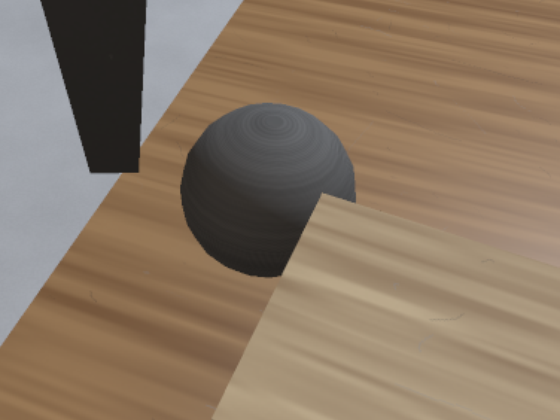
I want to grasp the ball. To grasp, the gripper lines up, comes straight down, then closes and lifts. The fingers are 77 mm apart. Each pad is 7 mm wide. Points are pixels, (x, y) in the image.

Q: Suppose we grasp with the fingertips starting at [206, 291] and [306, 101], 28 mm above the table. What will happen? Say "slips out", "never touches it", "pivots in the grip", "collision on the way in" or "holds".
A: holds
